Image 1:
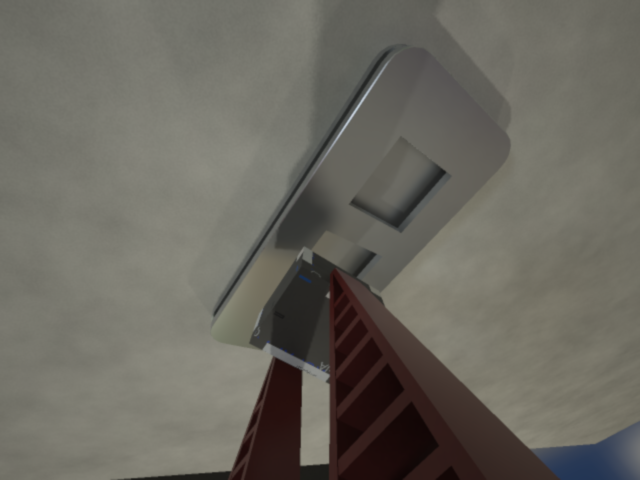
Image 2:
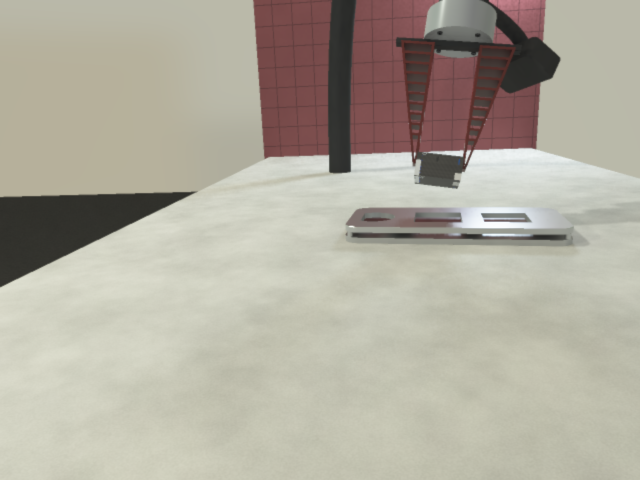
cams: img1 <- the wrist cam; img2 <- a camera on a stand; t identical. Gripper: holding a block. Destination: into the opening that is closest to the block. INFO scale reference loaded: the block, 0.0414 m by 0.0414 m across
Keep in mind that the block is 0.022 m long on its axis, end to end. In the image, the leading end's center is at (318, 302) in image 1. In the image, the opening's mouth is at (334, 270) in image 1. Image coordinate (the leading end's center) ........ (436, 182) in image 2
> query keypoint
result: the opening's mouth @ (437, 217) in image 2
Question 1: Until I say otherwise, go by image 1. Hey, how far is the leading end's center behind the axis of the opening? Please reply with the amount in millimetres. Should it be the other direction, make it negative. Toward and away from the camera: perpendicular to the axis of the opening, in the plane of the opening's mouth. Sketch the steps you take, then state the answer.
Image 1: leading end at (318, 302), opening at (334, 270)
Image 2: leading end at (436, 182), opening at (437, 217)
Let g be the gap along the axis, d the offset away from image 1's camera, and s the offset to the right in image 1
s ≈ -13.4 mm
In image 1 it looks 11.5 mm out along the axis: 0.7 g + 0.71 d + 0.04 s = 11.5
In image 2 it looks 32.9 mm out along the axis: 0.98 g - 0.16 d - 0.14 s = 32.9
Solving: g = 29.7 mm, d = -12.3 mm
Answer: -12.3
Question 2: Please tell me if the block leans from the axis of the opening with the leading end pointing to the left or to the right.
right
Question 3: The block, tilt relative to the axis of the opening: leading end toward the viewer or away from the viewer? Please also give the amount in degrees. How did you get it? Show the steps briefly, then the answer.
If it were straight, the block would be seen about 50° from end-on
It's seen about 31° from end-on
Its rear end leans 50 - 31 = 19° toward the viewer, so its leading end points away from the viewer
Answer: 19° away
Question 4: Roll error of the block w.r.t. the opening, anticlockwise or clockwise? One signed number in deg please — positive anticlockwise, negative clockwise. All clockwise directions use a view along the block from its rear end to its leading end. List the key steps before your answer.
Across its leading end, its midline runs from (280, 281) to (353, 322)
Matched to the opening, that would run from (280, 281) to (353, 322)
So it's rolled about 0°
Answer: 0
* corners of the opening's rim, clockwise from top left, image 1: (326, 230), (382, 256), (341, 302), (285, 284)
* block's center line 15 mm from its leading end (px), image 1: (318, 321)
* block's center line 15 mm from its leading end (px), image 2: (438, 166)
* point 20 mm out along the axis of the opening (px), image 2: (438, 195)
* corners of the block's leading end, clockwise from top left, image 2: (414, 174), (460, 180), (457, 188), (414, 183)
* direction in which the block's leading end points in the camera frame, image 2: [-0.16, 0.99, -0.05]
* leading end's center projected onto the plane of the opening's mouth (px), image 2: (435, 213)
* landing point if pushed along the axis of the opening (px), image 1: (307, 262)
